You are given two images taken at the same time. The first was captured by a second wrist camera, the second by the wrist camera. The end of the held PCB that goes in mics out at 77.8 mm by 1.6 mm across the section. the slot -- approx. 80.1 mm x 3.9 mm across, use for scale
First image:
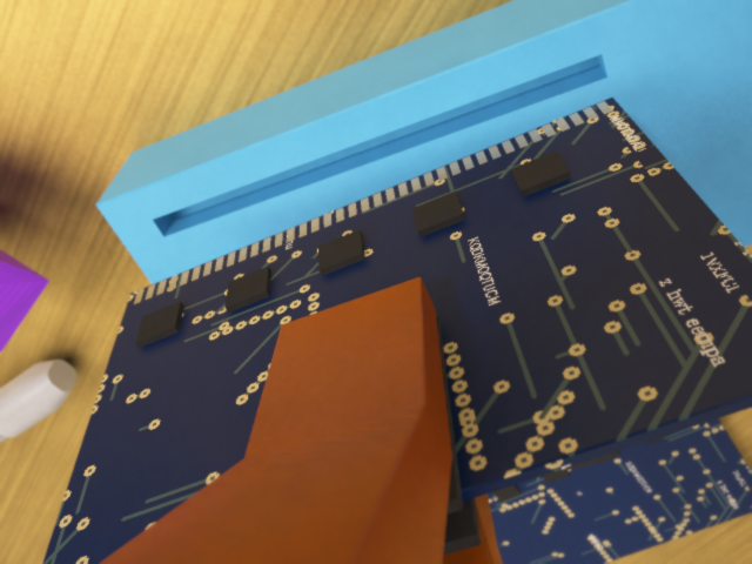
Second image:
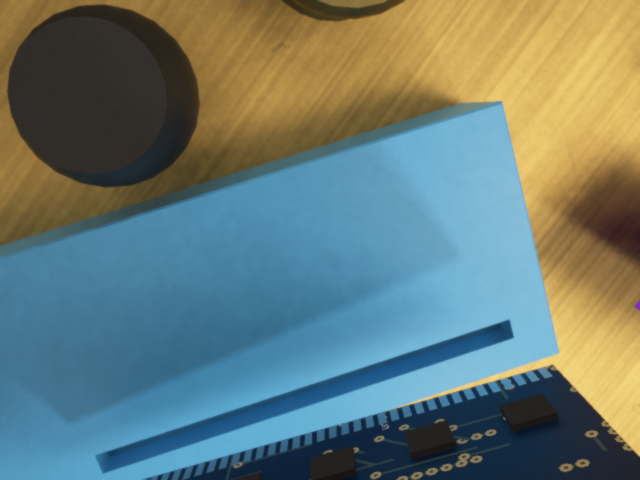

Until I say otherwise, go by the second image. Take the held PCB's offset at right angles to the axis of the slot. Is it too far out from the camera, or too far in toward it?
Too far in toward the camera, 0.7 mm.
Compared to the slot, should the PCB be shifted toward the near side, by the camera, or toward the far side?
Toward the far side, 0.7 mm.
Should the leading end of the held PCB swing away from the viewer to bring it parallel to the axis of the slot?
no
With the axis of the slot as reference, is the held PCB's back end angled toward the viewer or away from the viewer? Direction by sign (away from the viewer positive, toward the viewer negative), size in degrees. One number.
-1.9
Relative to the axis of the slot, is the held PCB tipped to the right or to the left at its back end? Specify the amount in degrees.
6.3° left
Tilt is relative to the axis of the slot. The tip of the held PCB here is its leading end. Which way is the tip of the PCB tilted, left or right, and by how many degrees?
Right, 6.3 degrees
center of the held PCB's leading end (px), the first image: (359, 204)
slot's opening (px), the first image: (363, 153)
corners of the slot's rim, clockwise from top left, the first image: (152, 219), (601, 54), (607, 77), (163, 237)
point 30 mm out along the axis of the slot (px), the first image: (351, 252)
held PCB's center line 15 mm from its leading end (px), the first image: (365, 259)
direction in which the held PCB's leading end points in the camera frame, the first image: [-0.07, -0.57, 0.82]
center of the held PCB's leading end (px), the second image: (316, 434)
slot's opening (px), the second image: (308, 395)
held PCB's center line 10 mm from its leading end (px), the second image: (316, 468)
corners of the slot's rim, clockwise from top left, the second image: (94, 455), (509, 319), (514, 338), (102, 473)
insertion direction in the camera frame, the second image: [-0.11, -0.19, 0.97]
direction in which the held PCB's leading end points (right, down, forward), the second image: [0.00, -0.19, 0.98]
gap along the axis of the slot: 16.0 mm
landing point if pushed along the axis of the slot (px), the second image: (307, 392)
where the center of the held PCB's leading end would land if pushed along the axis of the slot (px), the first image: (365, 157)
